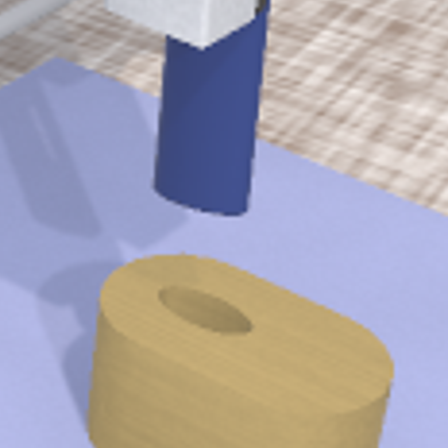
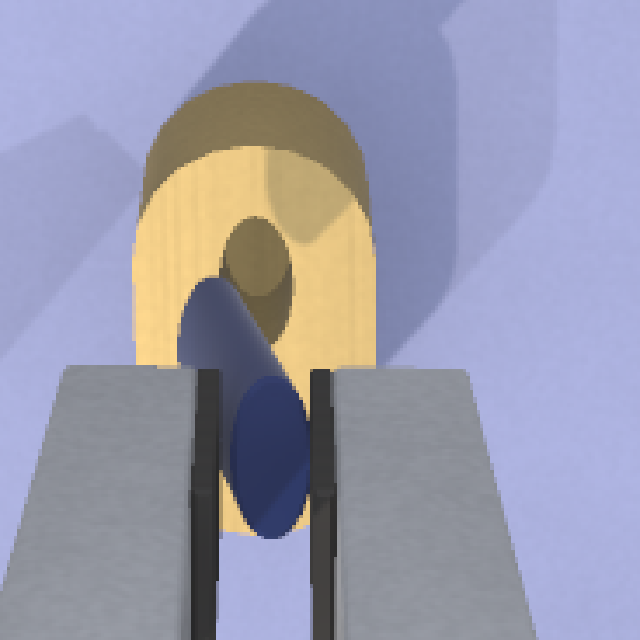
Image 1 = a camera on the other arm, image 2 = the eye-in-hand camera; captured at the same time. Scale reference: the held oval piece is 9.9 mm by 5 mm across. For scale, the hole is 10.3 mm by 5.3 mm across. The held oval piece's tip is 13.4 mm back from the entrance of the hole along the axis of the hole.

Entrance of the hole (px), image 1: (204, 310)
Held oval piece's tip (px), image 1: (199, 201)
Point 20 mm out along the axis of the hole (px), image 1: (229, 129)
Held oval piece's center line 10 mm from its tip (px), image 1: (209, 96)
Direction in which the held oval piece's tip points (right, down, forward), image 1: [-0.06, 0.93, 0.37]
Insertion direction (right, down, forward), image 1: [-0.07, 0.83, 0.55]
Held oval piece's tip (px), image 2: (213, 347)
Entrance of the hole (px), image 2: (256, 284)
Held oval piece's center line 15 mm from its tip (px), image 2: (245, 407)
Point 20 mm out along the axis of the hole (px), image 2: (254, 393)
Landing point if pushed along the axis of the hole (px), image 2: (217, 276)
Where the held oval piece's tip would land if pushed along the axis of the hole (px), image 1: (184, 320)
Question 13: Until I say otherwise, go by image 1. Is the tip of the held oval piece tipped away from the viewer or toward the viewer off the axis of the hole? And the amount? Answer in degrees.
11° toward
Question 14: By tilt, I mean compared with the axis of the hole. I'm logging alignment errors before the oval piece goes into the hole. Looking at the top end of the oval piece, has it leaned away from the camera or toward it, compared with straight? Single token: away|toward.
away
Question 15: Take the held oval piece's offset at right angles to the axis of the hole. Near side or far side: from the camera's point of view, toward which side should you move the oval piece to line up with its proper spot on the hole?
Far side
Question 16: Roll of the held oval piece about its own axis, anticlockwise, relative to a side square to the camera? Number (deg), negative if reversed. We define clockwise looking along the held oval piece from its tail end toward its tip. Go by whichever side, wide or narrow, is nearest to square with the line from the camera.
-31
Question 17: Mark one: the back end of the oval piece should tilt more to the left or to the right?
right
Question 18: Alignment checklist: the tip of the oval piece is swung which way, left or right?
right
